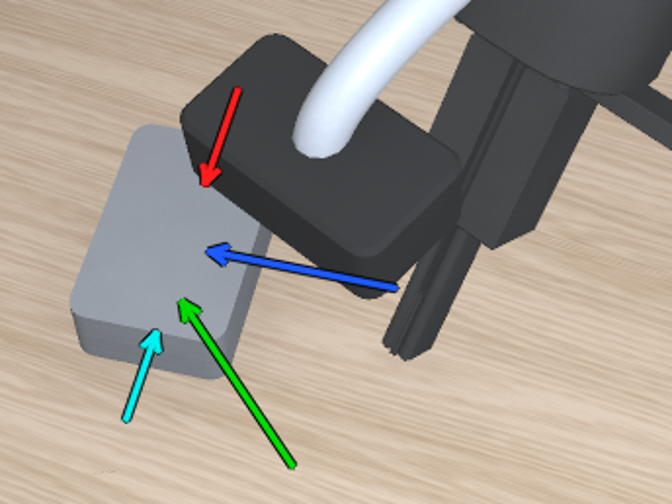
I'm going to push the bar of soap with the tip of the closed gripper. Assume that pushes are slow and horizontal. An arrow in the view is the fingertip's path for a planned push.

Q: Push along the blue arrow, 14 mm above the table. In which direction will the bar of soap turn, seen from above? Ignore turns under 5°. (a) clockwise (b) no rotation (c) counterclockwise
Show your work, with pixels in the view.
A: The push goes from (395, 288) to (210, 251).
In the view, it goes mostly left.
The center of mass is at (180, 249). Projected to the push's height, it's at (179, 245).
The push's line passes through the center of mass.
Pushing left, through the center of mass, slides it with almost no turn.
Answer: b
